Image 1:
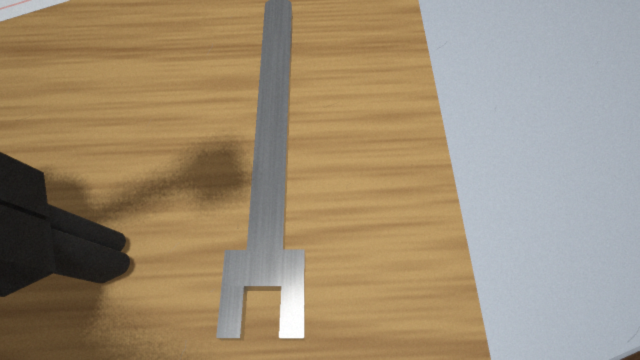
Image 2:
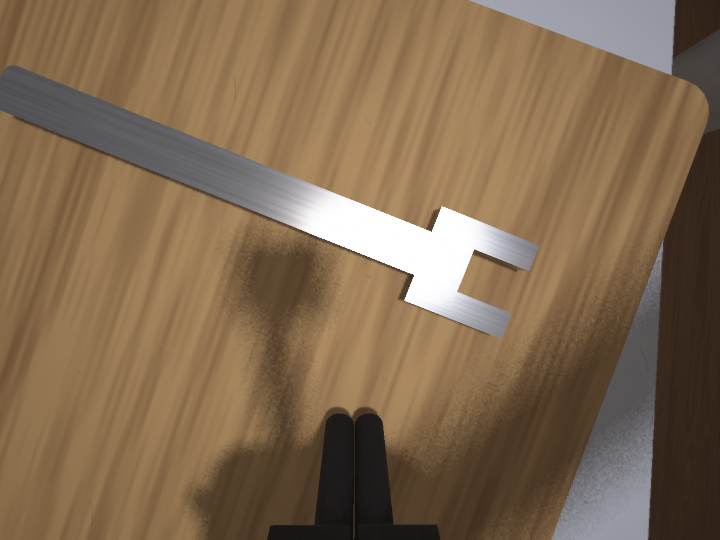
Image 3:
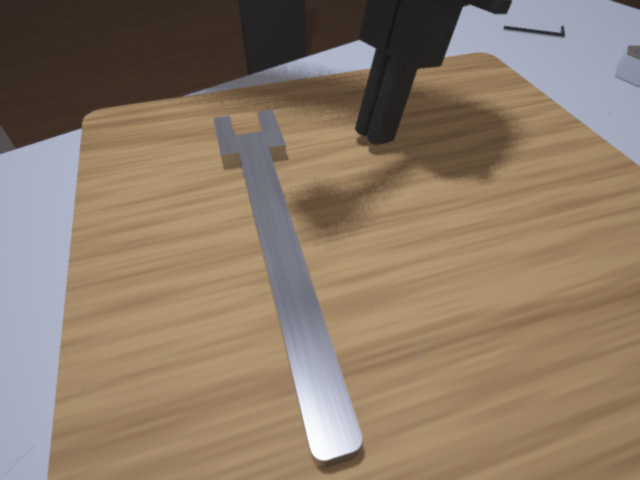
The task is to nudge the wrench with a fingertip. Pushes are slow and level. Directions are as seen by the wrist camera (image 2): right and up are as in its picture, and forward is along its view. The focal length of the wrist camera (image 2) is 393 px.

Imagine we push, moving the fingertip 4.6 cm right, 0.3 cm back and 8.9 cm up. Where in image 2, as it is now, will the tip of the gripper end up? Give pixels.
(468, 213)

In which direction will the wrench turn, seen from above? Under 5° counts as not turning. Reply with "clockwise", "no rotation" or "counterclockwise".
counterclockwise

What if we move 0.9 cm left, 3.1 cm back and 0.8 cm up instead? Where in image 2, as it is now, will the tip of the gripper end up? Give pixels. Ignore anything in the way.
(325, 447)
